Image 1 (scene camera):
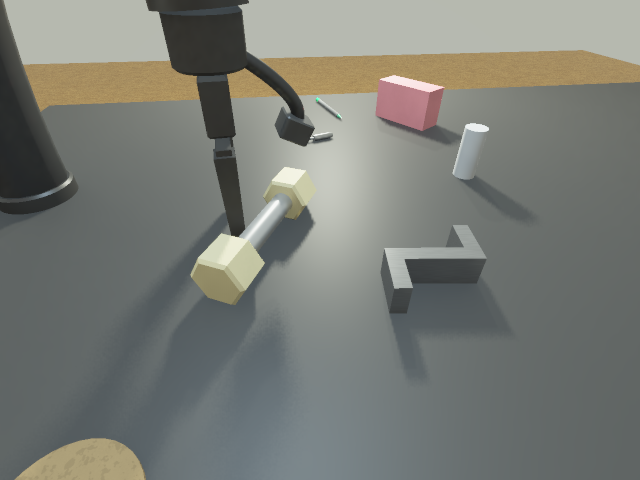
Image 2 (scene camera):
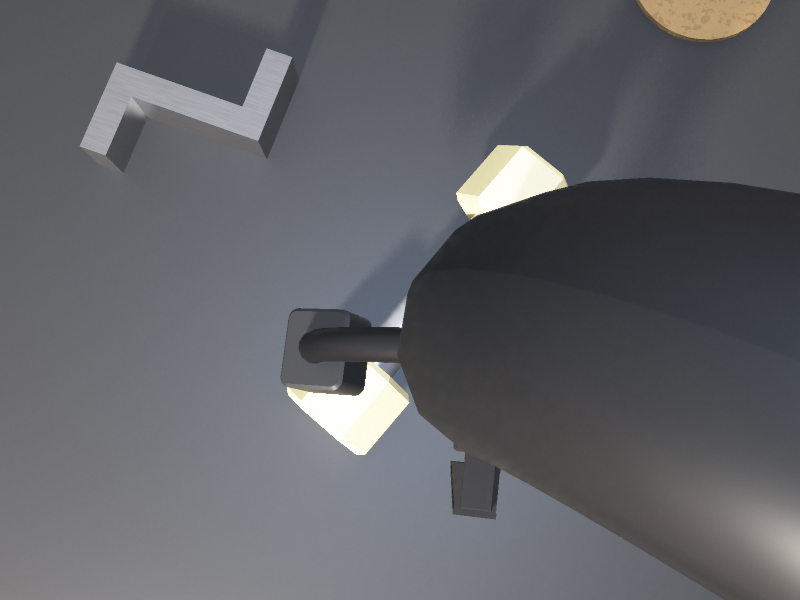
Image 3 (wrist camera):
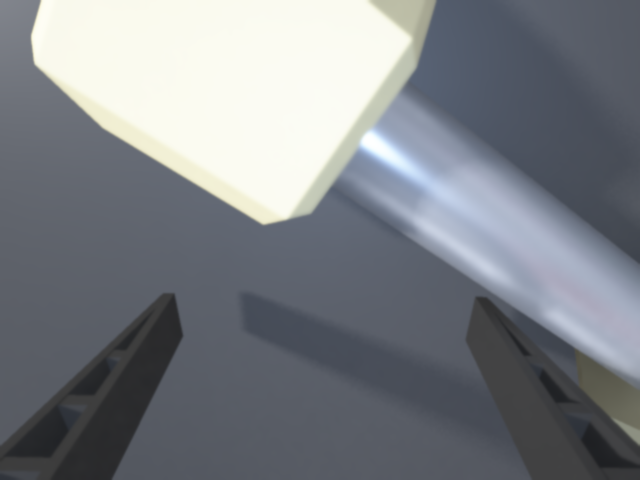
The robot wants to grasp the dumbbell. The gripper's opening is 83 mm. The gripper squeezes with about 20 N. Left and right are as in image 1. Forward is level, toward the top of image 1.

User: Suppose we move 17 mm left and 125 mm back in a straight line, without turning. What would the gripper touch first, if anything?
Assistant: The dumbbell
